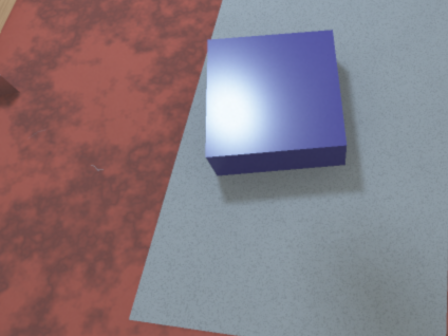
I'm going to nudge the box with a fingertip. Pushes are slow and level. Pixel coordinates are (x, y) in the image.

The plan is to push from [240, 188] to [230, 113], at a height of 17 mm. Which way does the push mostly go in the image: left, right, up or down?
up

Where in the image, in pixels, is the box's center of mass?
[275, 101]

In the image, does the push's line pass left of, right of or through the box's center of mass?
Left of it

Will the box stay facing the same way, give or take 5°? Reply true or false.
false
